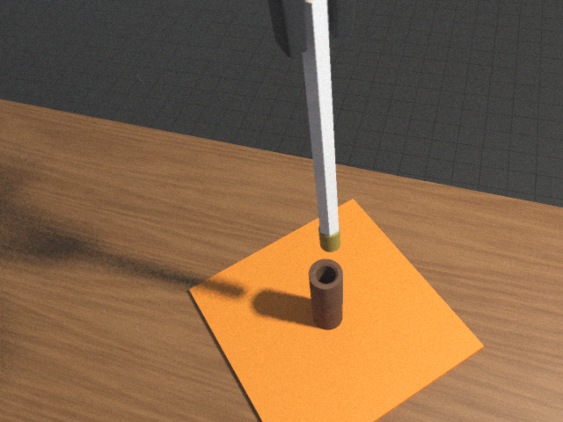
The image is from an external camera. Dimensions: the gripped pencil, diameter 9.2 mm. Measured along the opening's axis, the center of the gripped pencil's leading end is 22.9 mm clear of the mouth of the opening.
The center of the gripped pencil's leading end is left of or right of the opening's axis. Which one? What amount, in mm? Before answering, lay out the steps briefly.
Lower end at [330, 245], opening at [325, 273]
Gap along the axis ≈ 22.9 mm
Pushed straight in, it lands at [331, 270]
Its miss has a component of 5.7 px right
Scale that way ≈ 2.09 px/mm
Offset = 5.7 / 2.09 = 2.7 mm
Answer: 2.7 mm right
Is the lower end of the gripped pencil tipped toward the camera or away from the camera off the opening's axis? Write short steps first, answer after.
If it were straight, the gripped pencil would be seen about 32° from end-on
It's seen about 35° from end-on
Its upper end leans 35 - 32 = 3° away from the camera, so its lower end points toward the camera
Answer: Toward
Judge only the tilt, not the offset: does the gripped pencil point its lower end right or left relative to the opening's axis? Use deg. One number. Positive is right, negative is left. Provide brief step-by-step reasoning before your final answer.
Lower end at [330, 245]
50 mm back along its center line: [324, 168]
If it were straight, that would be at [328, 173]
The difference has a component of 3.4 px left
At about 2.7 px/mm, that's 3.4 / 2.7 = 1.3 mm
Its upper end leans asin(1.3 / 50) = 1° that way, so its lower end points right
Answer: +1
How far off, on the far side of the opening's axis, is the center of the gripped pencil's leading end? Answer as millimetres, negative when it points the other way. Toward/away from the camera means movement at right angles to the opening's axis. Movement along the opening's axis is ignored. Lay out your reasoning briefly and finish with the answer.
Lower end at [330, 245], opening at [325, 273]
Gap along the axis ≈ 22.9 mm
Pushed straight in, it lands at [331, 270]
Its miss has a component of 3.3 px away from the camera
Scale that way ≈ 1.83 px/mm
Offset = 3.3 / 1.83 = 1.8 mm
Answer: +1.8
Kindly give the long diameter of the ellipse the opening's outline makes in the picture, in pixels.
21
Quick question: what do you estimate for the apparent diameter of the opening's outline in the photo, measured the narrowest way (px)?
18
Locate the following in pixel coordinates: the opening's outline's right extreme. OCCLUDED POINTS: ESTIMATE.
[335, 273]
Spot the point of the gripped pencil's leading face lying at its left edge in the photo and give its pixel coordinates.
[322, 245]
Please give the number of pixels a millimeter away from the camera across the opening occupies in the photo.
1.8
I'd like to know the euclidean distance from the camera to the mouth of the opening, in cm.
25.8 cm
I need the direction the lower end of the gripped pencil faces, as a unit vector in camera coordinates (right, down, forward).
[0.11, 0.62, 0.78]
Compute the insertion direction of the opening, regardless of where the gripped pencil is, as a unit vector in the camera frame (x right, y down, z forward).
[0.09, 0.58, 0.81]
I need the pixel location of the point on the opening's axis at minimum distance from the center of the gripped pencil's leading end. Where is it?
[324, 248]
